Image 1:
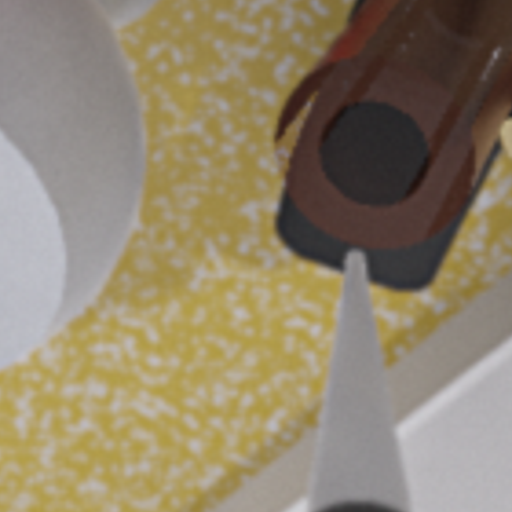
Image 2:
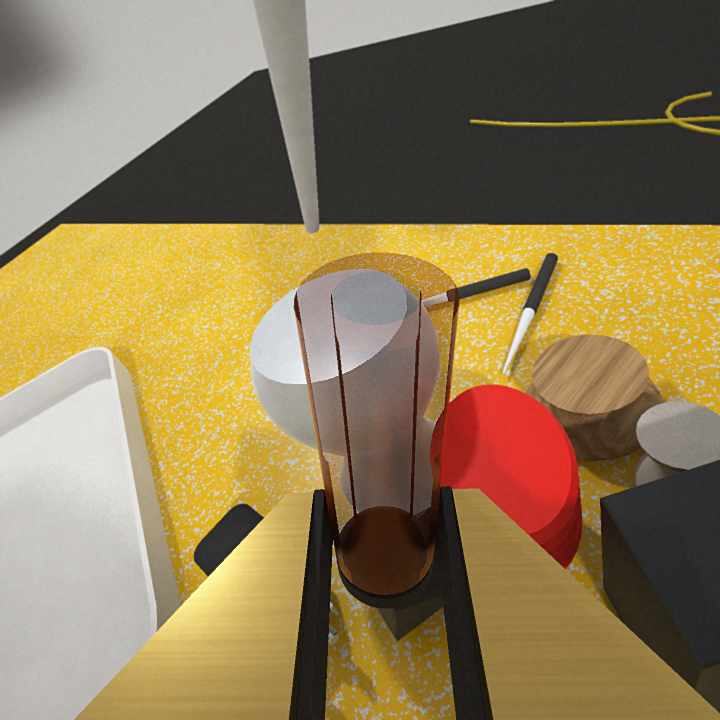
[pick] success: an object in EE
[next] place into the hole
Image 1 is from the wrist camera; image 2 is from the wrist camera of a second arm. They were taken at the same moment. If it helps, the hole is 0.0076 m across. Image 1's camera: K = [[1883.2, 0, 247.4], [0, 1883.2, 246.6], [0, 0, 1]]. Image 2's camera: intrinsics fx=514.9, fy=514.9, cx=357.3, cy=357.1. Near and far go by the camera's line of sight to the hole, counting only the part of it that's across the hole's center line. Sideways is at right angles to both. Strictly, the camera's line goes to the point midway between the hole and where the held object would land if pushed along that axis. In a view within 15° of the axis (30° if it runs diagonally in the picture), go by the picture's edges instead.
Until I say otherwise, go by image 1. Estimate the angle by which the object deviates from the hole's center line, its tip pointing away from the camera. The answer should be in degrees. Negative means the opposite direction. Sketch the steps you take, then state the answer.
Tip at (355, 257)
30 mm back along its center line: (357, 448)
If it were straight, that would be at (218, 493)
The difference has a component of 99.7 px closer to the camera
At about 16.31 px/mm, that's 99.7 / 16.31 = 6.1 mm
Its tail end leans asin(6.1 / 30) = 12° that way, so its tip points farther from the camera
Answer: 12
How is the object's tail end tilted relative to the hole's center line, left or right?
Right
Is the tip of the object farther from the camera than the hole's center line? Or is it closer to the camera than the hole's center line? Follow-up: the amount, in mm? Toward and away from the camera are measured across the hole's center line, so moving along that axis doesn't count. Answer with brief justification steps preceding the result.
Image 1: tip at (355, 257), hole at (373, 154)
Image 2: tip at (312, 228), hole at (375, 296)
Let g be the gap along the axis, d the offset away from image 1's camera, and s the offset to the right in image 1
s ≈ 2.5 mm
In image 1 it looks 6.3 mm out along the axis: 0.42 g + 0.91 d - 0.02 s = 6.3
In image 2 it looks 5.5 mm out along the axis: 0.81 g + 0.44 d - 0.39 s = 5.5
Solving: g = 5.6 mm, d = 4.4 mm
Answer: Farther, 4.4 mm
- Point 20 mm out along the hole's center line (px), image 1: (294, 278)
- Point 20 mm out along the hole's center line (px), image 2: (366, 11)
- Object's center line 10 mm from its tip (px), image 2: (295, 109)
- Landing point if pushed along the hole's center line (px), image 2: (319, 287)
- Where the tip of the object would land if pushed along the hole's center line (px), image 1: (374, 224)
